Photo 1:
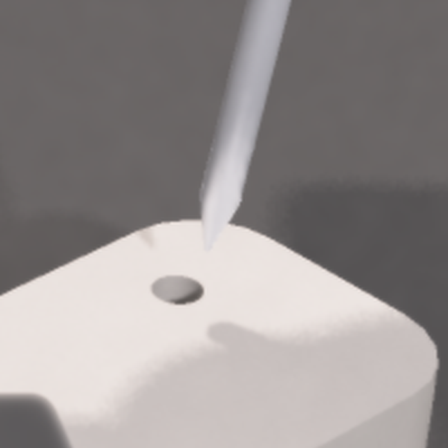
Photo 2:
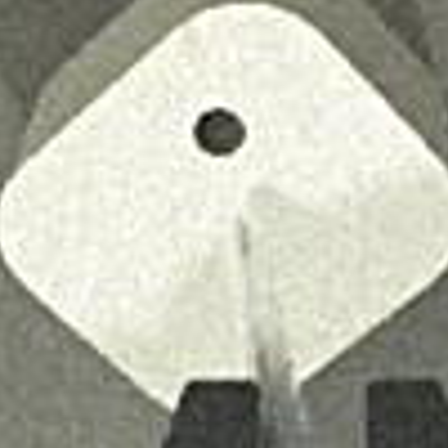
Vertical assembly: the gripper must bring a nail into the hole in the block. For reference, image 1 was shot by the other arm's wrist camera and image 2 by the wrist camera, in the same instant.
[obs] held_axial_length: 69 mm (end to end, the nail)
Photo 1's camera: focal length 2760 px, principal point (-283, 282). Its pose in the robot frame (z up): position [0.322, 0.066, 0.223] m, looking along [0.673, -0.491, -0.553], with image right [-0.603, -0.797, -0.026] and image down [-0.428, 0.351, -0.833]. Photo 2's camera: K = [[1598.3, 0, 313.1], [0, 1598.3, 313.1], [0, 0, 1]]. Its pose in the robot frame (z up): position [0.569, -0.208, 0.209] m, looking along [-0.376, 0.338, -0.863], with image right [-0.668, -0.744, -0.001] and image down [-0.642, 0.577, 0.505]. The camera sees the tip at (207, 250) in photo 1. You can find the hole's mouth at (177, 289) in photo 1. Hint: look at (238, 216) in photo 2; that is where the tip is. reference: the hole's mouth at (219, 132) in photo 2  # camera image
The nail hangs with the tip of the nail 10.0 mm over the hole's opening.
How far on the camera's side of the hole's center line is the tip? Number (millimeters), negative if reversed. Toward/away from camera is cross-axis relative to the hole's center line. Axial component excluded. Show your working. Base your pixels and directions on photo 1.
Photo 1: tip at (207, 250), hole at (177, 289)
Photo 2: tip at (238, 216), hole at (219, 132)
Let g be the gap along the axis, d the offset away from photo 1's camera, and s the offset to the right in photo 1
s ≈ 3.1 mm
In photo 1 it looks 5.0 mm out along the axis: 0.83 g + 0.55 d = 5.0
In photo 2 it looks 9.4 mm out along the axis: 0.41 g - 0.91 d - 0.04 s = 9.4
Solving: g = 10.0 mm, d = -6.0 mm
Answer: 6.0

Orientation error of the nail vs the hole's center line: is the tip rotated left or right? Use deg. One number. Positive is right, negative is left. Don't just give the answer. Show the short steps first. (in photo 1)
Tip at (207, 250)
30 mm back along its center line: (261, 31)
If it were straight, that would be at (226, 29)
The difference has a component of 35.4 px right
At about 8.92 px/mm, that's 35.4 / 8.92 = 4.0 mm
Its rear end leans asin(4.0 / 30) = 8° that way, so its tip points left
Answer: -8
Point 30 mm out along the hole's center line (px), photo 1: (194, 78)
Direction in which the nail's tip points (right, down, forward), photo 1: [-0.11, 0.82, 0.56]
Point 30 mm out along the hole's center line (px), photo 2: (205, 249)
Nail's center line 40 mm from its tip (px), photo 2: (277, 402)
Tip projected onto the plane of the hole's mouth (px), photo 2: (241, 180)
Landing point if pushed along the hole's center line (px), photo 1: (201, 318)
